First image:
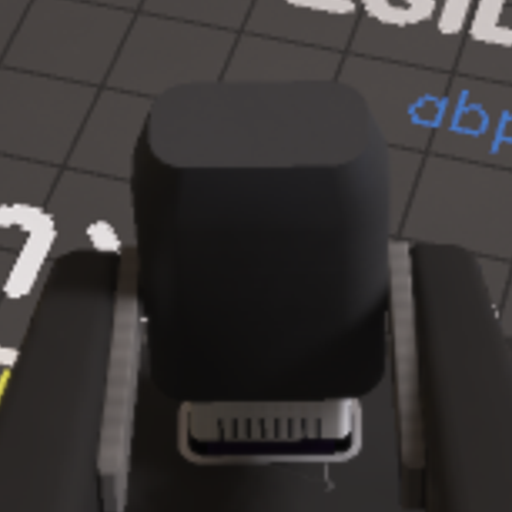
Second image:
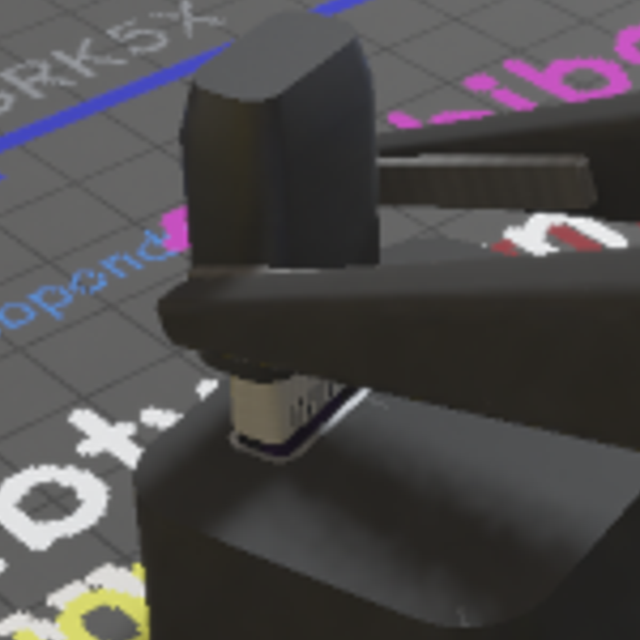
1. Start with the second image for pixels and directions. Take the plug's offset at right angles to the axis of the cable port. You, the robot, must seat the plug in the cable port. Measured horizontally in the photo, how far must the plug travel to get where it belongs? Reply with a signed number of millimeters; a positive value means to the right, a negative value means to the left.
+0.6 mm

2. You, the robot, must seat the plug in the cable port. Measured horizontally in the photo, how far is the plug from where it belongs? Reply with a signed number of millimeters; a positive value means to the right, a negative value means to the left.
-0.6 mm

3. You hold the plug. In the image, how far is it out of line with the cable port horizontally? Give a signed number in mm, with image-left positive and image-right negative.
+0.6 mm
